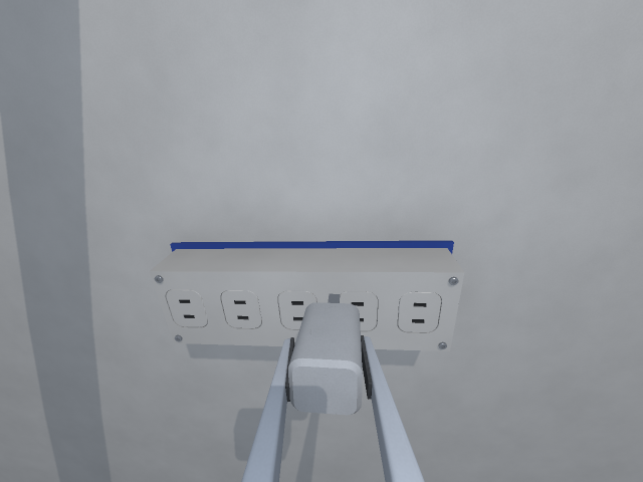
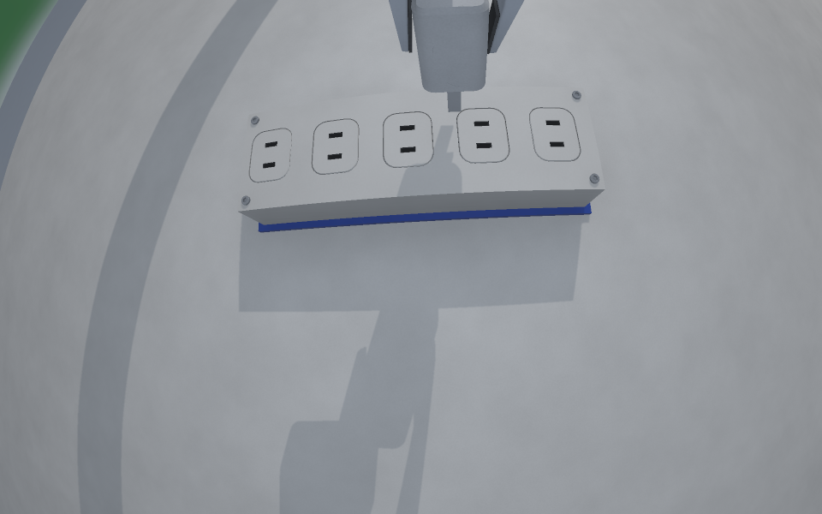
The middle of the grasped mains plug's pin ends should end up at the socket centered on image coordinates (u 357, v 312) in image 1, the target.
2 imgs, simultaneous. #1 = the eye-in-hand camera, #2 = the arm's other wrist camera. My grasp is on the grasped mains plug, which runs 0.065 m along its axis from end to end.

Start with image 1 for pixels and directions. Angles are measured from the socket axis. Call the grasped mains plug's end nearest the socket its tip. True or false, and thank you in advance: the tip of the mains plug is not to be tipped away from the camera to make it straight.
True
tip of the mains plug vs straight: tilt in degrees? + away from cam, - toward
+8.3°
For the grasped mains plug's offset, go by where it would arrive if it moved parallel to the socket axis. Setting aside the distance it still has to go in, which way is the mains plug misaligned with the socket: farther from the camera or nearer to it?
Nearer
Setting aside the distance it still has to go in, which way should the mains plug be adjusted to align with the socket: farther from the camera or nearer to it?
Farther
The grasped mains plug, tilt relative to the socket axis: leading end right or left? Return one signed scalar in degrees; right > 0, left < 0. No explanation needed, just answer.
+0.6
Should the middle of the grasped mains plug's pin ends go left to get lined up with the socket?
No
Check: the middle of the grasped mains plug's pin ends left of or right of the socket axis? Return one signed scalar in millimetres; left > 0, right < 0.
+14.0
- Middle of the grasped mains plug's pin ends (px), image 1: [334, 304]
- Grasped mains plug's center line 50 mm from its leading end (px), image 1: [327, 363]
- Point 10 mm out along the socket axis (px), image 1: [357, 322]
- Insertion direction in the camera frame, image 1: [0.09, -0.41, 0.91]
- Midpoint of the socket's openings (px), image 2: [482, 134]
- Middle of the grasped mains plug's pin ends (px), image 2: [453, 101]
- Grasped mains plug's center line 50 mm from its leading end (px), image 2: [450, 21]
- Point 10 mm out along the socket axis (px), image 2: [484, 125]
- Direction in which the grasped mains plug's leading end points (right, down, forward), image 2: [0.12, 0.29, 0.95]
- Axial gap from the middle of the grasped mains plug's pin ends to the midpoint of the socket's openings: 10.8 mm
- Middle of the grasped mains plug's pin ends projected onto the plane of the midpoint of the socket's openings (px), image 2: [453, 112]
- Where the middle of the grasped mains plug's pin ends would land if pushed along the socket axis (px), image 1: [335, 293]
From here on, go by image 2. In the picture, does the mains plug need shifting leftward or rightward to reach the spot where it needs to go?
It needs shifting rightward.
